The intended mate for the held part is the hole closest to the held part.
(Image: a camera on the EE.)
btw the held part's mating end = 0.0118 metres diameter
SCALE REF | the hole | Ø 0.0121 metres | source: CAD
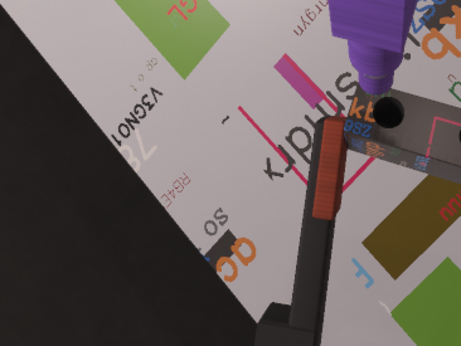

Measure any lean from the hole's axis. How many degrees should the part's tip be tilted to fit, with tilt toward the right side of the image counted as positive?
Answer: -2°

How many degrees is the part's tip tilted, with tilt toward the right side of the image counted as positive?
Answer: 2°

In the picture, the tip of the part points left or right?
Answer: right

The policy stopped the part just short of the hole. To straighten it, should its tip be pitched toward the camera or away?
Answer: Its tip should be pitched away from the camera.

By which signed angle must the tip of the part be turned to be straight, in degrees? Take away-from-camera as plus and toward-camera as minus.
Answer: +6°

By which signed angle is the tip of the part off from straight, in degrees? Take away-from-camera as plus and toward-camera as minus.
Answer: -6°

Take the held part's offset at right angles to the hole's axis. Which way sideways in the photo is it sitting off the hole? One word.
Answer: left

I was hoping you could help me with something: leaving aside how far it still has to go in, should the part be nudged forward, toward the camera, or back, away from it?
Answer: forward

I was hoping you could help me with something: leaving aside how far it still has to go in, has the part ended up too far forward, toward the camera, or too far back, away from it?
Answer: back
